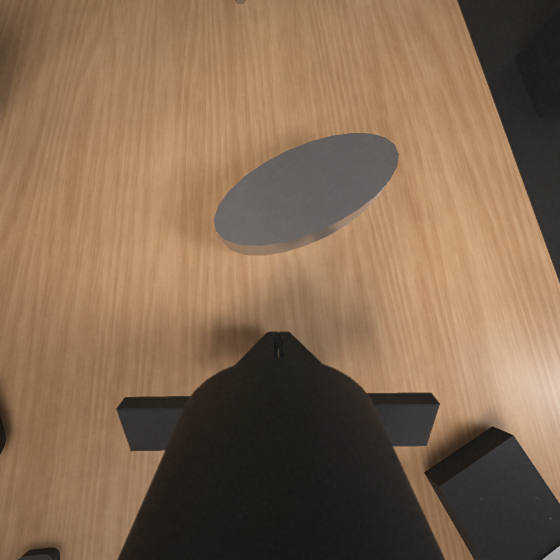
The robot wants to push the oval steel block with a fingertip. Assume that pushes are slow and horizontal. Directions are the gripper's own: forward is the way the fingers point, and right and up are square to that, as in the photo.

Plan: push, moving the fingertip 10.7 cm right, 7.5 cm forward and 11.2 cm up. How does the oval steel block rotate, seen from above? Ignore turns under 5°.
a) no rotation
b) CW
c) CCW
a

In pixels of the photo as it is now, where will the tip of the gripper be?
(422, 148)

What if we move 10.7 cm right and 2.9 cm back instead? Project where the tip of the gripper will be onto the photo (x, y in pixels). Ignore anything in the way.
(503, 374)

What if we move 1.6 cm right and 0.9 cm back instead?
(306, 350)
